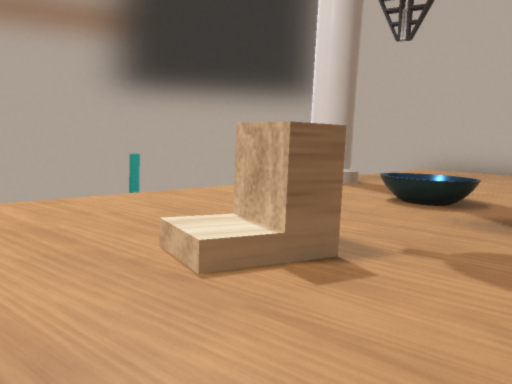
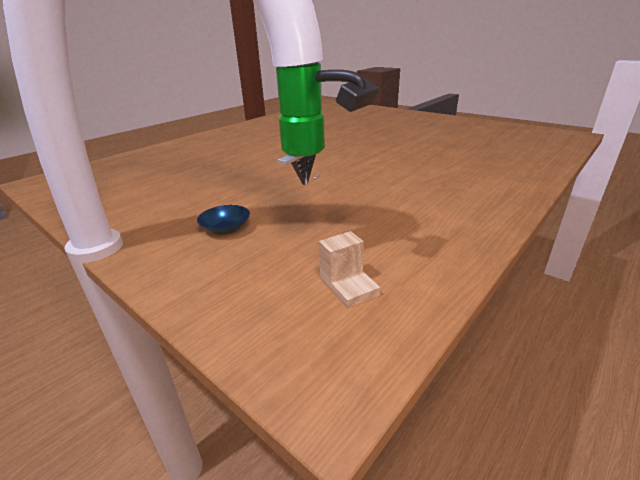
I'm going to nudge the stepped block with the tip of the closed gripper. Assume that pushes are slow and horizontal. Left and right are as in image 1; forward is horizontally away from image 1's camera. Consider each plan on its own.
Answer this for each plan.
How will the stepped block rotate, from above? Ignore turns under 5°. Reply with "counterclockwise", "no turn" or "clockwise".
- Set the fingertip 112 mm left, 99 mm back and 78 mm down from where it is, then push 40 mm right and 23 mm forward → counterclockwise
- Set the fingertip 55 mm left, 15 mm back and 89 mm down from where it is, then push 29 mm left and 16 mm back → counterclockwise
